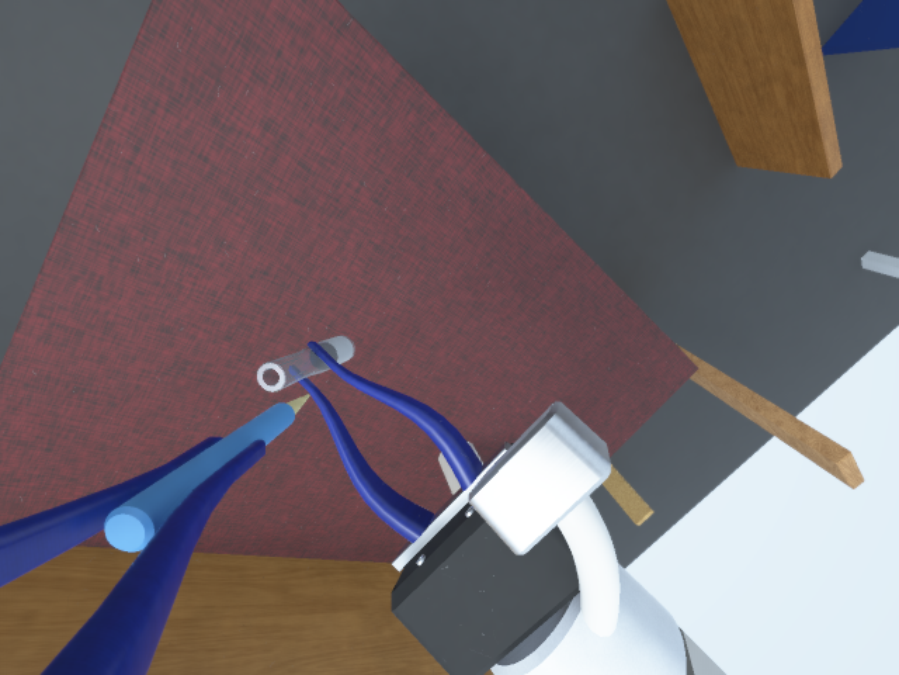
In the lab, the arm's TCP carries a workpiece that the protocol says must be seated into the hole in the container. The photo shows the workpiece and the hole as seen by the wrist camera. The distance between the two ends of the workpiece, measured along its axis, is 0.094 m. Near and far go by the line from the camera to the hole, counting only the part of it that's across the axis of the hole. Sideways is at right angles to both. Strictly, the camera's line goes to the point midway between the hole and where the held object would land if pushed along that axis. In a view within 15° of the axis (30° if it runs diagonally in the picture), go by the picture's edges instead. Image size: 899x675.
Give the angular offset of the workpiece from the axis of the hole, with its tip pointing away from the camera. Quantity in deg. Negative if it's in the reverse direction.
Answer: 6
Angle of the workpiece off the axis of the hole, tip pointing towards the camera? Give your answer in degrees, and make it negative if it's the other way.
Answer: -6
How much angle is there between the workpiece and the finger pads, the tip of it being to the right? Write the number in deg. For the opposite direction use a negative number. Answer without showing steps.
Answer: -2
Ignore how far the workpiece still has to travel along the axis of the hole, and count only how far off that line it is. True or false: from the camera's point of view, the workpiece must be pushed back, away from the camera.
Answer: True
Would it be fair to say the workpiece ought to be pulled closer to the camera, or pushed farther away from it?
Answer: pushed
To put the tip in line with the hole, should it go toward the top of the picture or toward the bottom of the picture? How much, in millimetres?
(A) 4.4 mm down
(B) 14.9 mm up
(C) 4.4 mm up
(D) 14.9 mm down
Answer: B
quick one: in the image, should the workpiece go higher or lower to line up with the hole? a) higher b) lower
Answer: a
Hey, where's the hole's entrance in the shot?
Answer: [270, 377]
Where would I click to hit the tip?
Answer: [308, 395]
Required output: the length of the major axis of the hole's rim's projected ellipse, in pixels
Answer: 18 px
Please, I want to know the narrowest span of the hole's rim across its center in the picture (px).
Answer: 16 px
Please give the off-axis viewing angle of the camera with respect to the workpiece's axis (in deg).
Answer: 26°
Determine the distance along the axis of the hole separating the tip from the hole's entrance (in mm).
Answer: 1.2 mm
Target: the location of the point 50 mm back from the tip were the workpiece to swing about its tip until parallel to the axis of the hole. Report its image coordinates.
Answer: [230, 441]
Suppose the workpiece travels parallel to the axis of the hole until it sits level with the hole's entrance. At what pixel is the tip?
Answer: [309, 395]
